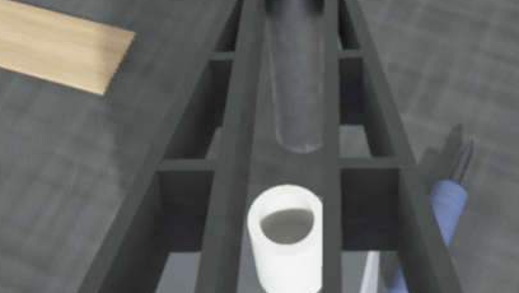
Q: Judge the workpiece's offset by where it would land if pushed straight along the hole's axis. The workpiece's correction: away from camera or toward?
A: Away from the camera.
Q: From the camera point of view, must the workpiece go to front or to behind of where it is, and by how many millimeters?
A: To behind, 3.0 mm
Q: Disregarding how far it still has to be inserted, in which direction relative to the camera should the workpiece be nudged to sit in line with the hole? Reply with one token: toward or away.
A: away
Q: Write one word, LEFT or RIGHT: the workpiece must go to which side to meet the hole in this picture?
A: LEFT
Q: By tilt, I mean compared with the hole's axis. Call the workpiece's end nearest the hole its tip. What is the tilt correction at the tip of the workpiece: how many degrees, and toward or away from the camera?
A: 10° away from the camera
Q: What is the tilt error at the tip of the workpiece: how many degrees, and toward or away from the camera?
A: 10° toward the camera
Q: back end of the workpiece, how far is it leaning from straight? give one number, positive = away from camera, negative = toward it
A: +10°
